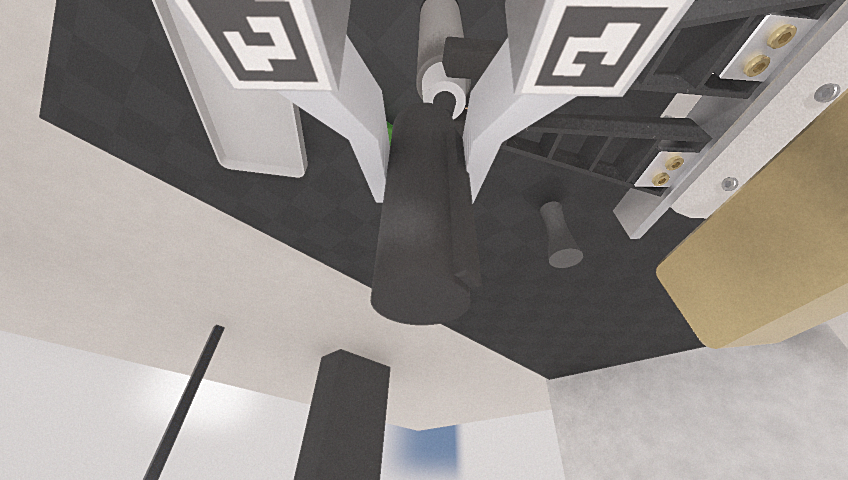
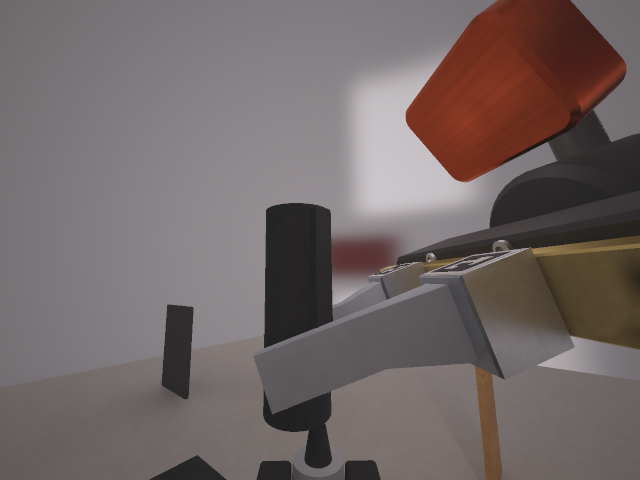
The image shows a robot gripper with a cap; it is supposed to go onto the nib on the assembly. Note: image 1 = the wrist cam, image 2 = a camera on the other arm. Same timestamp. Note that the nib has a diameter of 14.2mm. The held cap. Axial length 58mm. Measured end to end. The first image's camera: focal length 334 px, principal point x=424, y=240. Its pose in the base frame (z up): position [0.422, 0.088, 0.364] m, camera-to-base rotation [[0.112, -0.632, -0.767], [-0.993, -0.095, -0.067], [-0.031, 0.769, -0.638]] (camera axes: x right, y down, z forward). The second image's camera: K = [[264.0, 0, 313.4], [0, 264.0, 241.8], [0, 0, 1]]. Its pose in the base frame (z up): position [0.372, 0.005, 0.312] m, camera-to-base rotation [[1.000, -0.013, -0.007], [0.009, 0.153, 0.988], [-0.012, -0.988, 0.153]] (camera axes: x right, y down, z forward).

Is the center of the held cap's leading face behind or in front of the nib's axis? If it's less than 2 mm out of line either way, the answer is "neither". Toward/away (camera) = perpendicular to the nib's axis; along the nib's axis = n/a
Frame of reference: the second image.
Behind
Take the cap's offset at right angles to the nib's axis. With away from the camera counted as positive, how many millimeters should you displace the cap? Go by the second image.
-6 mm
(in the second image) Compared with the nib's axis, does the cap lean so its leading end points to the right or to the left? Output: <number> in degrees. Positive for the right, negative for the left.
0
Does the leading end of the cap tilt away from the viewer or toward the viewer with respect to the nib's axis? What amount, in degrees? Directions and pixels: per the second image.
0°
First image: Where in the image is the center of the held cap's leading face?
x=424, y=131
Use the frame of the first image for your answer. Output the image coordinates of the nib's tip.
x=445, y=115
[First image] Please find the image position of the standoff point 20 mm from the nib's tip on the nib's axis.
x=447, y=158
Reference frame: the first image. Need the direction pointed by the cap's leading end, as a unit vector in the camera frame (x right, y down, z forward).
[0.01, -0.77, 0.64]
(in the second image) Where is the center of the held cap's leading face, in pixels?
x=297, y=413
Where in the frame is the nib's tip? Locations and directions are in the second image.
x=317, y=425
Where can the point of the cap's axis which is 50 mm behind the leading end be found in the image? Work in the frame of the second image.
x=297, y=235
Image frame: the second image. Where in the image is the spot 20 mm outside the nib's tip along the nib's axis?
x=316, y=344
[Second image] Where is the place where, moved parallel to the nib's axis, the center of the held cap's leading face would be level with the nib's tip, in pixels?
x=297, y=415
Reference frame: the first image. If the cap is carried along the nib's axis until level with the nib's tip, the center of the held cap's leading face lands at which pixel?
x=424, y=130
